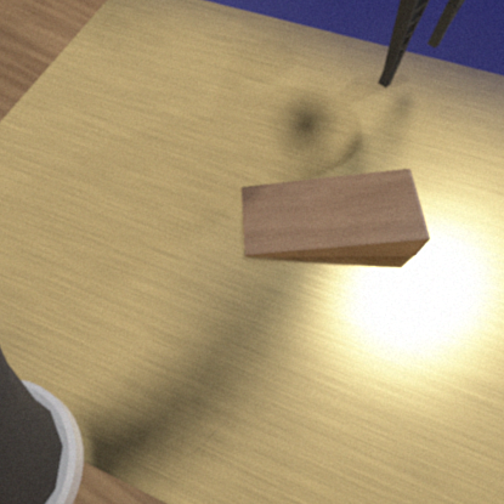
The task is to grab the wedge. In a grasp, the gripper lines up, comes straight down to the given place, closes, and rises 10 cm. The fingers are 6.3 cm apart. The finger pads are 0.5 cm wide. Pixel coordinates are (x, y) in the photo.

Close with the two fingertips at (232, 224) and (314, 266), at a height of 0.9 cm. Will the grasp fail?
Yes.
